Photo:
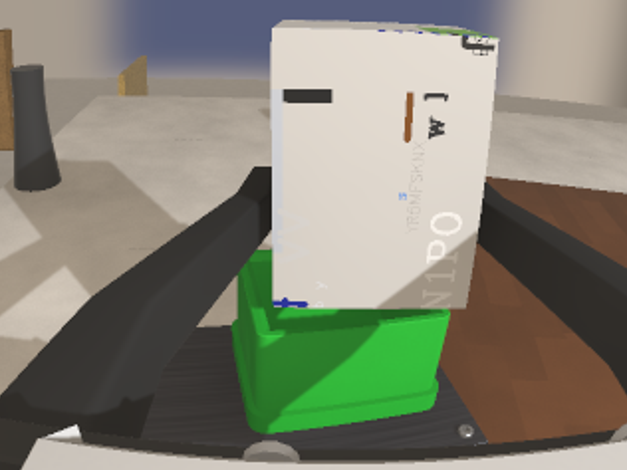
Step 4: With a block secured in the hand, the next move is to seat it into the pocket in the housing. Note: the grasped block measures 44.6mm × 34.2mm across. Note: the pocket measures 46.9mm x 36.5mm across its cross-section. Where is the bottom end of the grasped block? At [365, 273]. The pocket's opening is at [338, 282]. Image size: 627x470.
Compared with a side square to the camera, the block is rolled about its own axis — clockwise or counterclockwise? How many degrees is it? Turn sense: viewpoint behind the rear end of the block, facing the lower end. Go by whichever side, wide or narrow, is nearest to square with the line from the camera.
6° counterclockwise
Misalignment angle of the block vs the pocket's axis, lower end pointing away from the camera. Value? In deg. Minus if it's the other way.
-3
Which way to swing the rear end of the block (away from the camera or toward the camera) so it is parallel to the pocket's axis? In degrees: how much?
3° toward
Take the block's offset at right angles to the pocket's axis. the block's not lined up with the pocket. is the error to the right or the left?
to the right
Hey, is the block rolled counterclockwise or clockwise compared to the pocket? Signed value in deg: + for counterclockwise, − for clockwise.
-14
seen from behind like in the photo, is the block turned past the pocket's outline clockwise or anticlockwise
clockwise
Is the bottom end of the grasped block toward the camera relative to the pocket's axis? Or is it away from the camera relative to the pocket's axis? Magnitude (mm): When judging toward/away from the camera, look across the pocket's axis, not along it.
17.6 mm toward
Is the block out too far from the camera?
No
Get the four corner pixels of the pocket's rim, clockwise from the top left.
[251, 256], [390, 247], [434, 309], [270, 326]
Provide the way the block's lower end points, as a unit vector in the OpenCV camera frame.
[-0.02, 0.94, 0.35]
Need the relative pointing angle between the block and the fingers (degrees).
90
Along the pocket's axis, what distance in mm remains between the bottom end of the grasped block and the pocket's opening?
14.8 mm
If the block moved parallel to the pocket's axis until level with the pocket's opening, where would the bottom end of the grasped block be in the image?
[359, 319]
